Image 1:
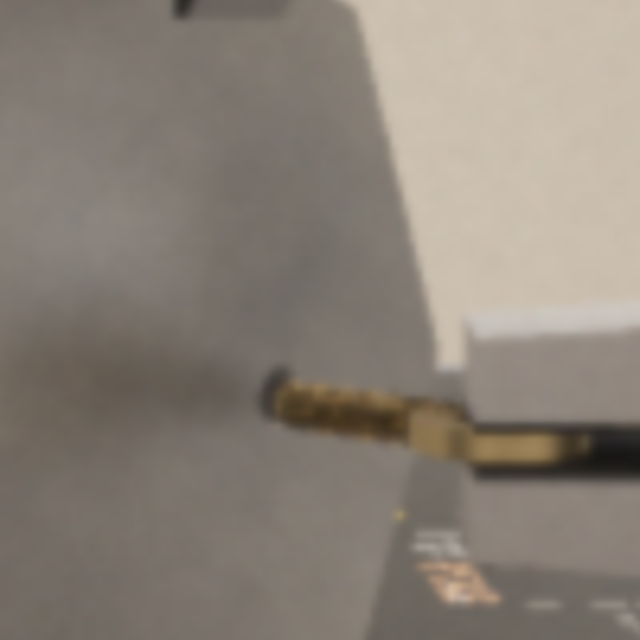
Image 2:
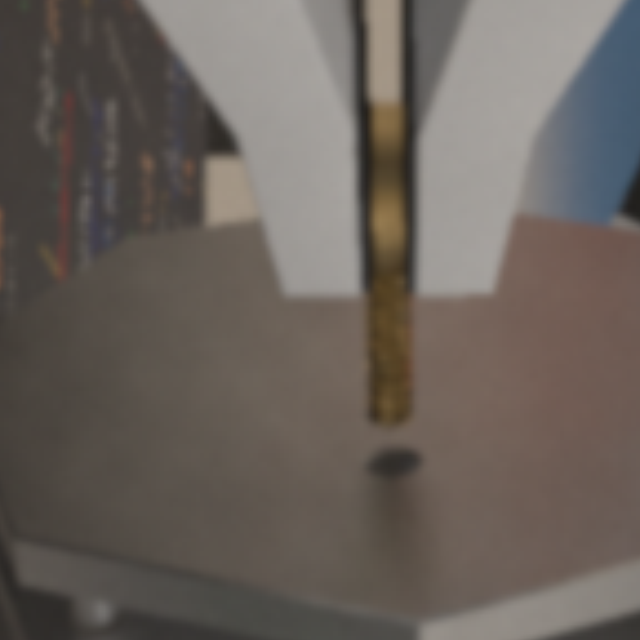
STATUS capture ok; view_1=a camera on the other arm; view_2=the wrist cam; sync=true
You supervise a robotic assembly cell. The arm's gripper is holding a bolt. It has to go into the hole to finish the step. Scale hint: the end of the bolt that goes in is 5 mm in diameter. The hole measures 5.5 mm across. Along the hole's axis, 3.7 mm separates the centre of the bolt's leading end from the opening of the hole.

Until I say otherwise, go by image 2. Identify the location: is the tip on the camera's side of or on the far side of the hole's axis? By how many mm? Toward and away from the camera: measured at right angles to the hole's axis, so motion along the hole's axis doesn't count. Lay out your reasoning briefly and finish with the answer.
Image 2: tip at [390, 418], hole at [392, 461]
Image 1: tip at [290, 405], hole at [280, 397]
Let g be the gap along the axis, d the offset away from image 2's camera, and s the offset to the right in image 2
s ≈ -0.1 mm
In image 2 it looks 4.6 mm out along the axis: 0.87 g + 0.5 d = 4.6
In image 1 it looks 1.1 mm out along the axis: 0.77 g - 0.62 d - 0.12 s = 1.1
Solving: g = 3.7 mm, d = 2.8 mm
Final answer: Far side, 2.8 mm
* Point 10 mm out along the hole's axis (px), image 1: [356, 407]
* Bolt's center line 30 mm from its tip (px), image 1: [539, 438]
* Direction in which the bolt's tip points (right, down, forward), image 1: [-0.67, -0.03, 0.74]
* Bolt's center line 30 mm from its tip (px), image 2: [385, 144]
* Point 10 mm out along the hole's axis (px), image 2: [391, 376]
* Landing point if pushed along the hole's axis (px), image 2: [390, 448]
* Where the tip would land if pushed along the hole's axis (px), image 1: [262, 401]
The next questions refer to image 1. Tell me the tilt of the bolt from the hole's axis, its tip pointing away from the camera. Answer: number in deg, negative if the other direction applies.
0
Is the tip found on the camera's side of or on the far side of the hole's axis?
Camera's side
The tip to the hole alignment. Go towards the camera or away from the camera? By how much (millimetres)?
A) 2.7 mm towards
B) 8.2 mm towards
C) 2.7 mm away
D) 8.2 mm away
C
